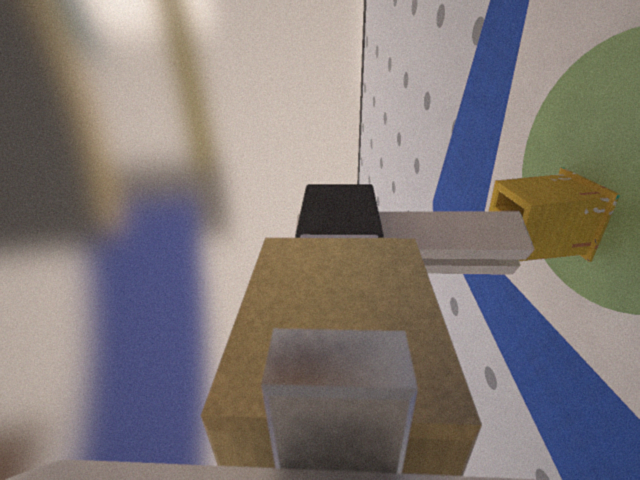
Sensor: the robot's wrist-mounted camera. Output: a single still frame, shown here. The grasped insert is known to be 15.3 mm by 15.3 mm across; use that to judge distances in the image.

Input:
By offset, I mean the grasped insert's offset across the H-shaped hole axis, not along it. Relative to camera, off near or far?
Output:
Near
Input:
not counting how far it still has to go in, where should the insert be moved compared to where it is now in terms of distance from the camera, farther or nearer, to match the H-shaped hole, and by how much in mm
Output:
farther, 13.9 mm
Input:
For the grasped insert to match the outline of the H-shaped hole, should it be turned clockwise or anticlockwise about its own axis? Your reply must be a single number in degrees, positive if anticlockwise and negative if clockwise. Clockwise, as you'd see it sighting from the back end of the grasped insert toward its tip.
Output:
24
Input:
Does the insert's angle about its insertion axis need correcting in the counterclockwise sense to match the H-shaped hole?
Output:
Yes.
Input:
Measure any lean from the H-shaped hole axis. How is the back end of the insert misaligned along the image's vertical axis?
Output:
Tilted up
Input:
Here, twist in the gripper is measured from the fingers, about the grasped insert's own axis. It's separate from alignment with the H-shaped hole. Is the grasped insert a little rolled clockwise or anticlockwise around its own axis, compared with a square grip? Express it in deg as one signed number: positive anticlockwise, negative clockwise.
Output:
-24
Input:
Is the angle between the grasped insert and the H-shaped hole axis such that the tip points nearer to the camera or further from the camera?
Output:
nearer
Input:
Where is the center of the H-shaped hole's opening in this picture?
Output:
(504, 219)
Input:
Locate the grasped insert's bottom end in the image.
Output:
(519, 243)
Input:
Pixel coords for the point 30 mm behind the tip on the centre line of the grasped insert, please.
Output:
(428, 243)
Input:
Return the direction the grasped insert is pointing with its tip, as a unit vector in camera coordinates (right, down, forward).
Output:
[1.00, 0.01, -0.06]
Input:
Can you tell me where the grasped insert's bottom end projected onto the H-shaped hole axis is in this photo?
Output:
(493, 221)
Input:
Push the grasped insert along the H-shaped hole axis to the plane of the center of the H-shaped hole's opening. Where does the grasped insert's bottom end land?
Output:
(532, 242)
